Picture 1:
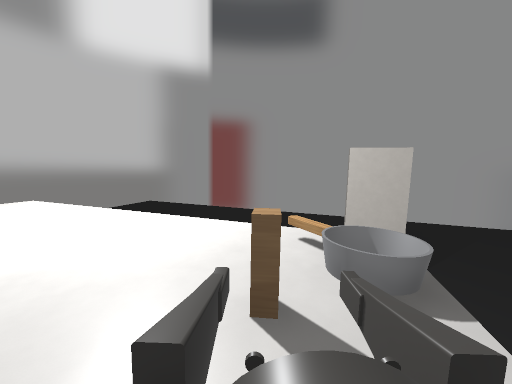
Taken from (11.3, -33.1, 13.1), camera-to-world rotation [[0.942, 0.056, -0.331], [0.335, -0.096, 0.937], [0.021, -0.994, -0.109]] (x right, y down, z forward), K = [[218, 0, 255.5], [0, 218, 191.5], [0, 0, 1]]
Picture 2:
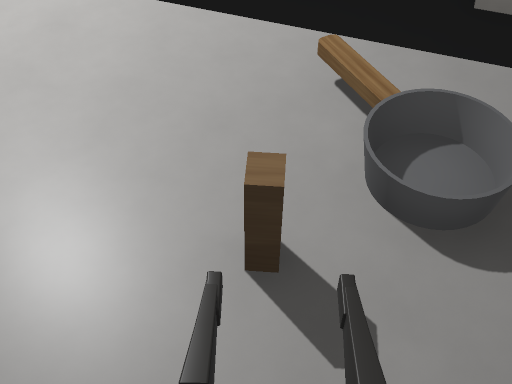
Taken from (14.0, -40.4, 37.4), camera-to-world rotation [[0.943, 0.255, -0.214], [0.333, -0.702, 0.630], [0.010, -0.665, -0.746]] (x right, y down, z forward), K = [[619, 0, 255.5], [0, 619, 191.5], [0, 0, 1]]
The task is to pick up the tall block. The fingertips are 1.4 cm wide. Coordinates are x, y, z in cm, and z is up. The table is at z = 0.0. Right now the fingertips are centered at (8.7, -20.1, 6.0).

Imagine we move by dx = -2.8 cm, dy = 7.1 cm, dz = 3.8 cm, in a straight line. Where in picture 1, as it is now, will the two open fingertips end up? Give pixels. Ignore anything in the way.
(236, 202) and (309, 204)

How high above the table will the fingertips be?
9.8 cm

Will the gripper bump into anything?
No.

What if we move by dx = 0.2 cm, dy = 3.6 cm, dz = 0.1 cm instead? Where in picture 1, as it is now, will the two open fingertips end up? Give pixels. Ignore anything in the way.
(251, 257) and (340, 260)

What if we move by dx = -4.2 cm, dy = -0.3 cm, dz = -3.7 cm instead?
(173, 320) and (272, 323)

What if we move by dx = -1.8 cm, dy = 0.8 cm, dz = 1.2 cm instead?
(211, 252) and (313, 255)

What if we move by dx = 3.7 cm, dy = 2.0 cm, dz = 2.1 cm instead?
(294, 245) and (402, 248)
